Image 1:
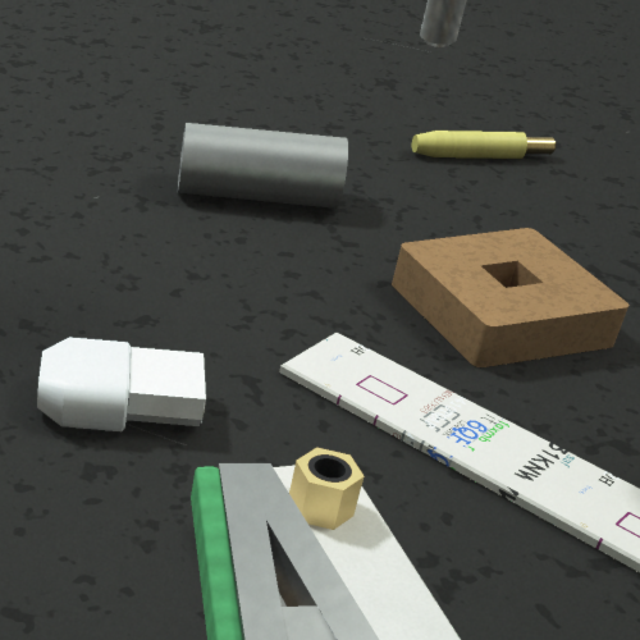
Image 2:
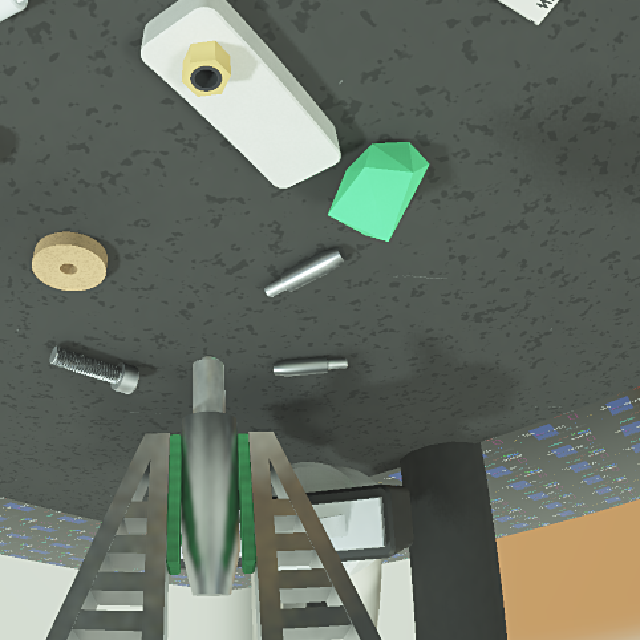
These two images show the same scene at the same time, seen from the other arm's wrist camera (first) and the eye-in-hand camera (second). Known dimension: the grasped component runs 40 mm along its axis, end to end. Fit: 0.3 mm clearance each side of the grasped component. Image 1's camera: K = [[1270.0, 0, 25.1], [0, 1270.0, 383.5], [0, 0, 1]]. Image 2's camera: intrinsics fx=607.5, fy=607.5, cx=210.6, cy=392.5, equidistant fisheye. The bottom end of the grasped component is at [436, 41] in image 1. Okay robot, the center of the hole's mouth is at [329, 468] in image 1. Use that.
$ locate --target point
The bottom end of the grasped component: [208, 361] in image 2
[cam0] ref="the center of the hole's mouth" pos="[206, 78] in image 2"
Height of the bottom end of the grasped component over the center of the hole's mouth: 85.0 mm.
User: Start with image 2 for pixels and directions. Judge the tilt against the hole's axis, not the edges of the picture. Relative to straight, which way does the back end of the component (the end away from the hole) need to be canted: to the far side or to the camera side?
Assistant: Camera side
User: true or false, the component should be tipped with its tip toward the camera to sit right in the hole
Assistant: false
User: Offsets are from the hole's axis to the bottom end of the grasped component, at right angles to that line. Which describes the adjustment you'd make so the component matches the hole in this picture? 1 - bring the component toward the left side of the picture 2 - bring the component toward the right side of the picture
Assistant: 1
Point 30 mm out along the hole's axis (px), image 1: [361, 338]
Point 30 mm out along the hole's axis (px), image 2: [205, 150]
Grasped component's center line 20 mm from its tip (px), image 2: [209, 473]
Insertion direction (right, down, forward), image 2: [0.00, -0.89, 0.45]
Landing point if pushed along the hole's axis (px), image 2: [208, 78]
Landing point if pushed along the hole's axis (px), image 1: [333, 469]
